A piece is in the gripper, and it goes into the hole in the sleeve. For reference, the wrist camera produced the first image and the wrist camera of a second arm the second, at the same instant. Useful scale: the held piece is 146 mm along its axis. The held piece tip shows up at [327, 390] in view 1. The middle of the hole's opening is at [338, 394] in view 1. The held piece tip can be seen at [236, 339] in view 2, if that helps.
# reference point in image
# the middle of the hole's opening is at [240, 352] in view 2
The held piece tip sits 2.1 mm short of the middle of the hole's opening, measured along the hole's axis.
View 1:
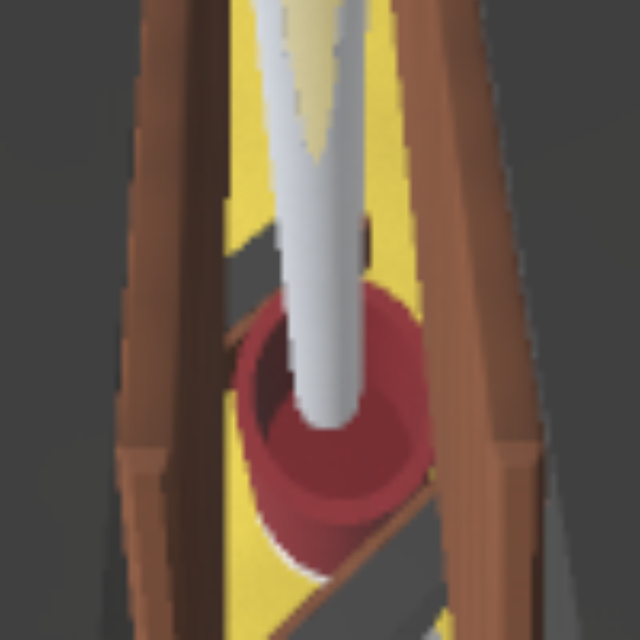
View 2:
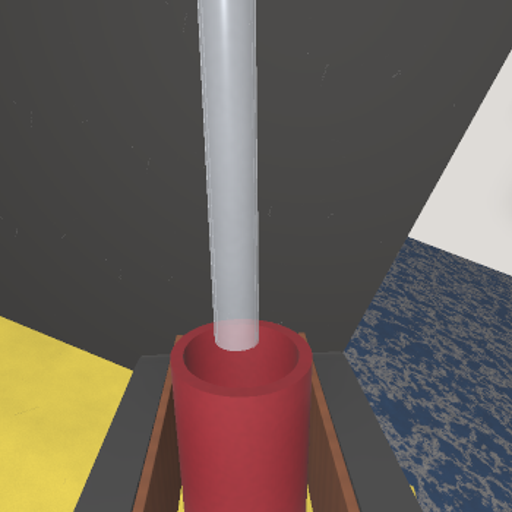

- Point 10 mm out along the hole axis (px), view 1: [338, 366]
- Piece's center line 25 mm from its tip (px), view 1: [324, 313]
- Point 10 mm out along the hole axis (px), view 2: [238, 269]
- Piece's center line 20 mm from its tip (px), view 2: [231, 150]
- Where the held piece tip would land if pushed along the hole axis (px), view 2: [237, 355]
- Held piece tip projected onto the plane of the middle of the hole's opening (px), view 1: [327, 396]

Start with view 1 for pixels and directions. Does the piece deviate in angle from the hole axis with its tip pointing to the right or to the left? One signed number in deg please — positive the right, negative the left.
0
